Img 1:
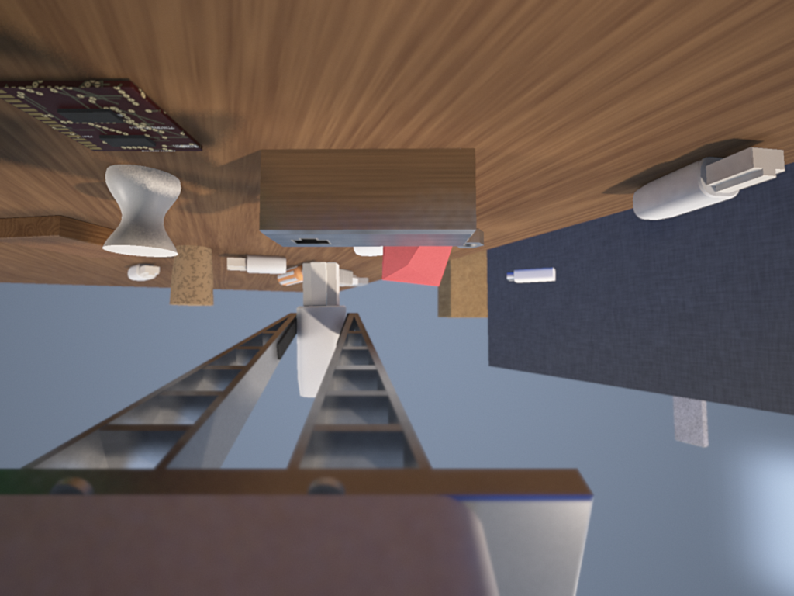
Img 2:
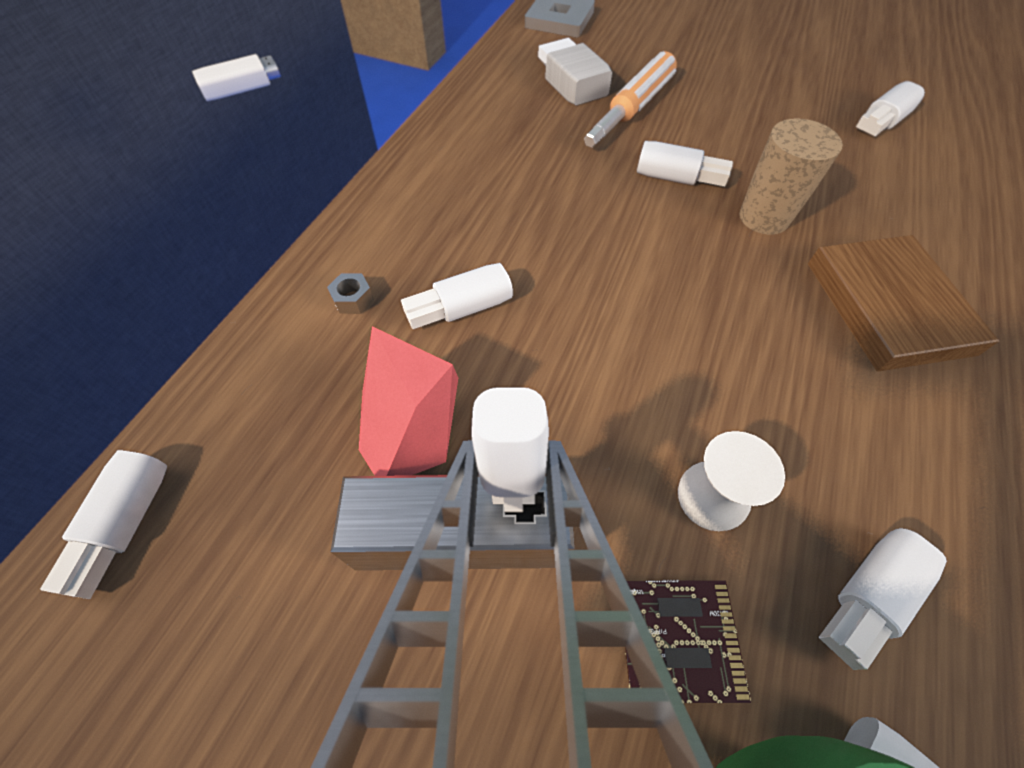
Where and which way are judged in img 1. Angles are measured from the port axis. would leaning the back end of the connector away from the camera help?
no
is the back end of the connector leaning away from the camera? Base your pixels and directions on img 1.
yes
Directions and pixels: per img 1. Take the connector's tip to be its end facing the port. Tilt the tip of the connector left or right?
Right
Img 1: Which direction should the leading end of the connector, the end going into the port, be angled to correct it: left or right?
right
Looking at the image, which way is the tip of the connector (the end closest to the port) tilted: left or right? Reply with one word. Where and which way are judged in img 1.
left
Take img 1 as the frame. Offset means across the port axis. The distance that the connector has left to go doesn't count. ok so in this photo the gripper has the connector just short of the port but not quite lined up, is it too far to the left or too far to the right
too far to the right
